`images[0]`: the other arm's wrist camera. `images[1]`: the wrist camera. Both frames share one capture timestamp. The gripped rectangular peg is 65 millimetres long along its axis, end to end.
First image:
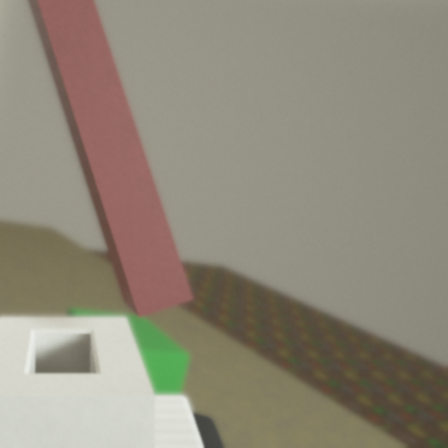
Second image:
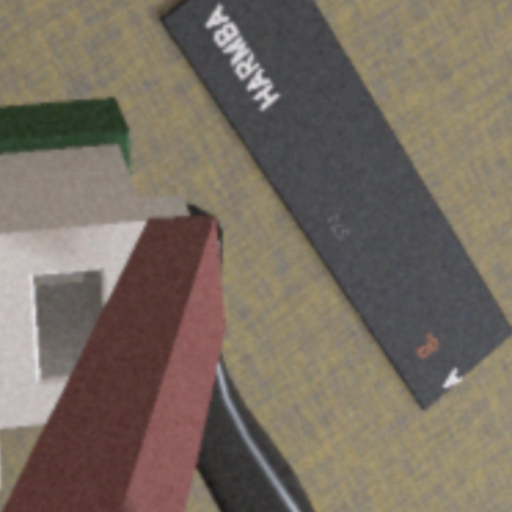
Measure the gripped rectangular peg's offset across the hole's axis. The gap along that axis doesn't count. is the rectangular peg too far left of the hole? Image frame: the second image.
no
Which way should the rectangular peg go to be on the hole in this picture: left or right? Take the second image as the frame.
left
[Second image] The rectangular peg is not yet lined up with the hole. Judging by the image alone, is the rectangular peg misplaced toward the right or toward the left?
Toward the right
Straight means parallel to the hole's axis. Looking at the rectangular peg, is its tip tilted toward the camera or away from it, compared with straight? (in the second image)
away
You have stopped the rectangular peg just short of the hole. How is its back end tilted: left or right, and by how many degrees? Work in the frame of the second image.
Left, 15°
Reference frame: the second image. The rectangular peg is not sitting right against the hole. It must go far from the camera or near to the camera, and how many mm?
Far from the camera, by 4 mm.
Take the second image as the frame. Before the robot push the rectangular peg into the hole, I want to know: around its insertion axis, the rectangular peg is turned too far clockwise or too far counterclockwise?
Too far counterclockwise
